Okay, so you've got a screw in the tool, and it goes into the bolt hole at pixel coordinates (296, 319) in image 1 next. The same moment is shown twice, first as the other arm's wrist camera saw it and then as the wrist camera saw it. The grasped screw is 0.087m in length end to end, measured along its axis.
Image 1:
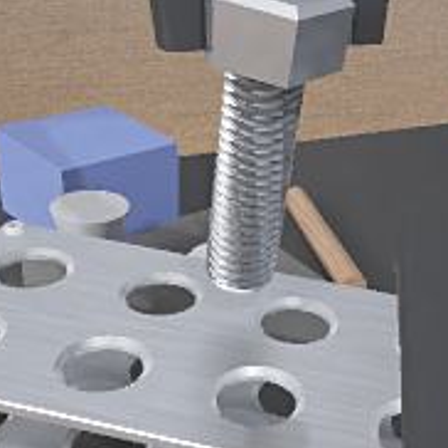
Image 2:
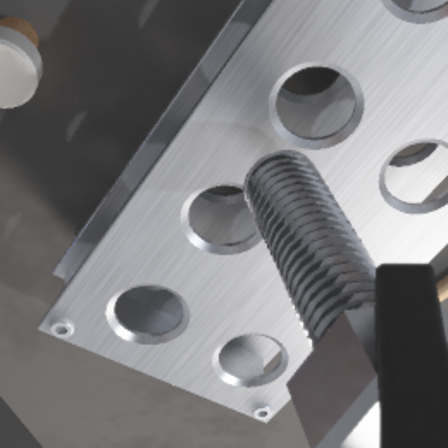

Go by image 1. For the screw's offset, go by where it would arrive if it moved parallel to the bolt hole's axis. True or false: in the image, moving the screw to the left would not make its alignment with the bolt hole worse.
False
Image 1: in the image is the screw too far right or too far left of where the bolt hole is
too far left
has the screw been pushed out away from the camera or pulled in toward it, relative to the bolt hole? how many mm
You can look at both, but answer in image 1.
pushed out away from the camera, 4.4 mm
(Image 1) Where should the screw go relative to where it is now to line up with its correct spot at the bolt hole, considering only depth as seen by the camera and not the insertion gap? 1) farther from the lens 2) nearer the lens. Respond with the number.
2
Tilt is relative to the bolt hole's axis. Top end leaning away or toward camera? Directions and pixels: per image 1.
toward
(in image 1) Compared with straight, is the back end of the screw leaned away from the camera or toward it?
Toward the camera
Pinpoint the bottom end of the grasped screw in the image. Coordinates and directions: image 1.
(239, 272)
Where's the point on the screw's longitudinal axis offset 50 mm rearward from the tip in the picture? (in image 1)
(259, 121)
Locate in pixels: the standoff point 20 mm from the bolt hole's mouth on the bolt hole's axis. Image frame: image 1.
(300, 259)
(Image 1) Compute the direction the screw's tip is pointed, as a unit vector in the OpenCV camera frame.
[-0.19, 0.75, 0.63]
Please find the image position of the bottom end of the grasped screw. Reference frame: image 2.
(280, 182)
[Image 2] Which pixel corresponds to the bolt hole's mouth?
(316, 107)
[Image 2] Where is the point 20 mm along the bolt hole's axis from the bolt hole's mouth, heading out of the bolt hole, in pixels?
(324, 145)
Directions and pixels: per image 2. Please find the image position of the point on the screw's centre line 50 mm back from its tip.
(344, 305)
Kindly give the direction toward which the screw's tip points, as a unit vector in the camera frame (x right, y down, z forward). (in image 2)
[-0.32, -0.59, 0.74]
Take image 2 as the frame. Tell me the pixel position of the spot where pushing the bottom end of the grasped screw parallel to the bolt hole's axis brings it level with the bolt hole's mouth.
(277, 157)
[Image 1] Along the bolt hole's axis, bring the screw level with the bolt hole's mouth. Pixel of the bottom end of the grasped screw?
(238, 309)
